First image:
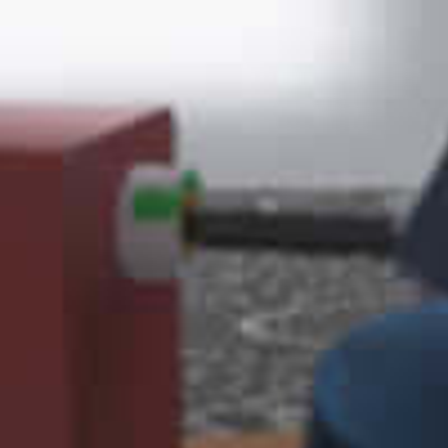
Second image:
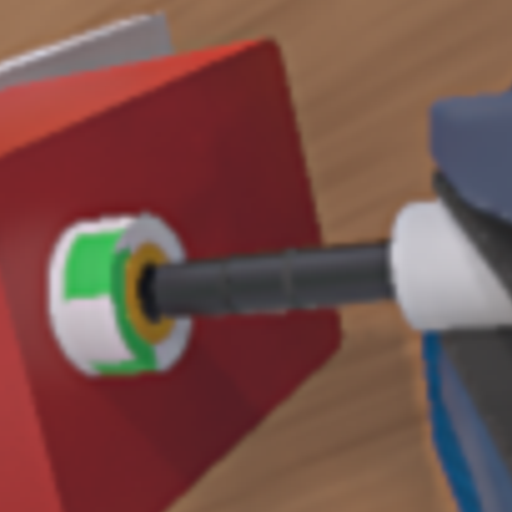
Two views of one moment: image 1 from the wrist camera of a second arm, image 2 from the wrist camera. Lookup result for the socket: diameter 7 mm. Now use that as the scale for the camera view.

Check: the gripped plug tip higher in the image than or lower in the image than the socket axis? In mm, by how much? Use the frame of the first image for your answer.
0.2 mm lower

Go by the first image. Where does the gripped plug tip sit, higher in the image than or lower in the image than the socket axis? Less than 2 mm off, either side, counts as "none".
none
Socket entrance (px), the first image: [189, 225]
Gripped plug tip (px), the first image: [196, 227]
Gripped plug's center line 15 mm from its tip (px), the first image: [296, 232]
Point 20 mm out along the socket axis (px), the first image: [323, 232]
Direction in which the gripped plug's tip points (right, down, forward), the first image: [-0.98, -0.05, 0.21]
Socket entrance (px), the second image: [152, 292]
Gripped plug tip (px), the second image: [162, 291]
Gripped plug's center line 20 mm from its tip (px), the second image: [326, 275]
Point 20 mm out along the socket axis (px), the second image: [316, 277]
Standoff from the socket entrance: 1.1 mm
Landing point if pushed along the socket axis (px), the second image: [153, 291]
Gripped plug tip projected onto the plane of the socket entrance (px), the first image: [189, 227]
